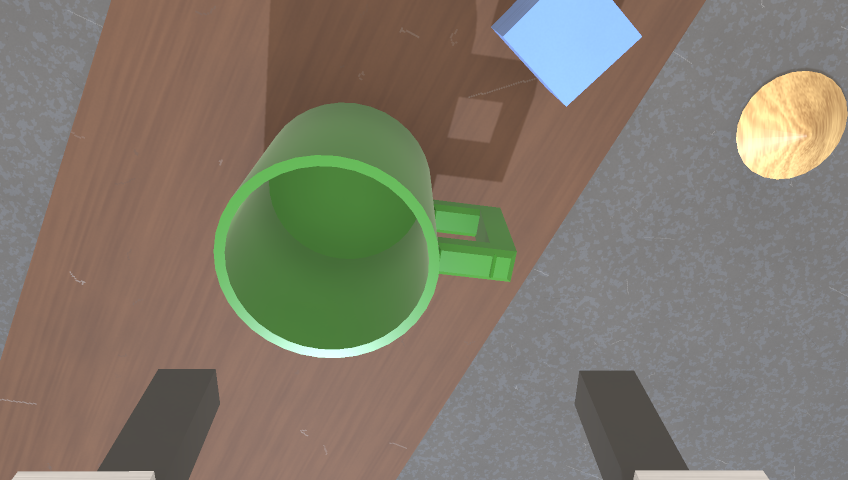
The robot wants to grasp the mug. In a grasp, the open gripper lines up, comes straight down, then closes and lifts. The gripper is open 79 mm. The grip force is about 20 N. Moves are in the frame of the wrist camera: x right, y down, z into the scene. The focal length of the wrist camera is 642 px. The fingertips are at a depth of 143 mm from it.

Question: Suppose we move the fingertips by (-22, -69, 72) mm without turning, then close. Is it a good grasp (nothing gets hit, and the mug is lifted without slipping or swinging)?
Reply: No.
